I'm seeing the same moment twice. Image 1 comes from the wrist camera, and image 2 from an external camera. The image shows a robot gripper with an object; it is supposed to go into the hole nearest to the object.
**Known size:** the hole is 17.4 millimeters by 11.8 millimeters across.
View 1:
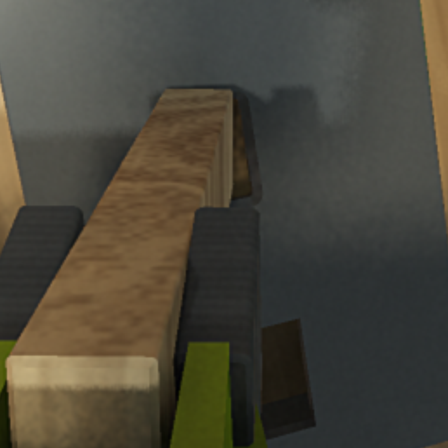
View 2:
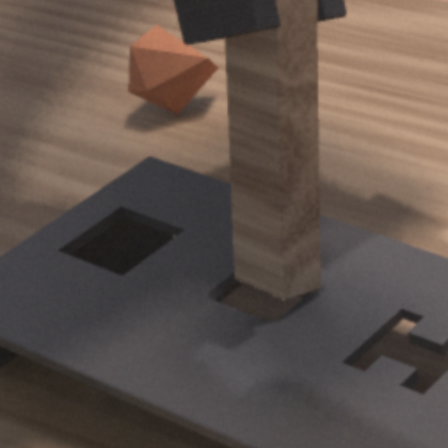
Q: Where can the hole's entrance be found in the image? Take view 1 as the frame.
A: (213,155)
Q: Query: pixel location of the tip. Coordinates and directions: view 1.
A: (199,138)
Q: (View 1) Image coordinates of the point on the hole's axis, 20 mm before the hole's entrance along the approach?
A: (238,184)
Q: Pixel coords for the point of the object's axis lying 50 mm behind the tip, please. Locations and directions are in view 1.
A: (155,264)
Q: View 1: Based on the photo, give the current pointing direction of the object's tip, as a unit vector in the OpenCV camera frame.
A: [0.01, -0.23, 0.97]
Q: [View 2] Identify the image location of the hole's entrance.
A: (259,292)
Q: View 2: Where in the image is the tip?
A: (277,284)
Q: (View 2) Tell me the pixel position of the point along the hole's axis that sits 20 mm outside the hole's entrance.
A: (242,216)
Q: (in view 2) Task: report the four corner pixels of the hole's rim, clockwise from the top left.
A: (212,294), (247,267), (306,289), (272,317)
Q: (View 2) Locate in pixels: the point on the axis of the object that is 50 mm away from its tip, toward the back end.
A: (271,58)
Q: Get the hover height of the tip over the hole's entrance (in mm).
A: 2 mm
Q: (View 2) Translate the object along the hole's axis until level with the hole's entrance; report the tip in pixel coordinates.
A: (279,292)
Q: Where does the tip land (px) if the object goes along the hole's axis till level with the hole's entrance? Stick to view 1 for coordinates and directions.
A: (197,135)
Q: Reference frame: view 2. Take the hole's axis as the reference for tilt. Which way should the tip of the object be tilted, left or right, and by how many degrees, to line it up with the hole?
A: Right, 10 degrees
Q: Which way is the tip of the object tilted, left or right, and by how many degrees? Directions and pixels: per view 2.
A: Left, 10 degrees
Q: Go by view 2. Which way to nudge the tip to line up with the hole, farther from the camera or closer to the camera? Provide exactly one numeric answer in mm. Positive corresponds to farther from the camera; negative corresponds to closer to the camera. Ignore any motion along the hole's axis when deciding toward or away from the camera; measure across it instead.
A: +1
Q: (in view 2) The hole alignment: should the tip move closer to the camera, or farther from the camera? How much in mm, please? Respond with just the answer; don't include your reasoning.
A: Farther, 1 mm
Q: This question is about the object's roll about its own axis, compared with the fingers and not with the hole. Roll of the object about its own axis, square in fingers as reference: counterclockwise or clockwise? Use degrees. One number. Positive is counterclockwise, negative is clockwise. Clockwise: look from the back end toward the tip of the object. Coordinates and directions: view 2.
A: 0
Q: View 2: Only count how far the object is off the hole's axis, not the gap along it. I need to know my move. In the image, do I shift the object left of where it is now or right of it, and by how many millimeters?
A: Left of it, 4 mm
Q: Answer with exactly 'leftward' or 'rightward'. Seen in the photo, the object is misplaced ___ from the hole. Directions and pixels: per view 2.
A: rightward
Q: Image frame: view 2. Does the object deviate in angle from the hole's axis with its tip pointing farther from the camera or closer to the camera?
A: Closer
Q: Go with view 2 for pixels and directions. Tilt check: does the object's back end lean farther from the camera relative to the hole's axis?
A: Yes
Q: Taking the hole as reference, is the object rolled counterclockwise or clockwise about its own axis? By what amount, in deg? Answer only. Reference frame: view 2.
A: Clockwise, 8°
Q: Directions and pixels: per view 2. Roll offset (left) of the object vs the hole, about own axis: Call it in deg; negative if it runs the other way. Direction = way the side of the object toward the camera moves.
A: +8
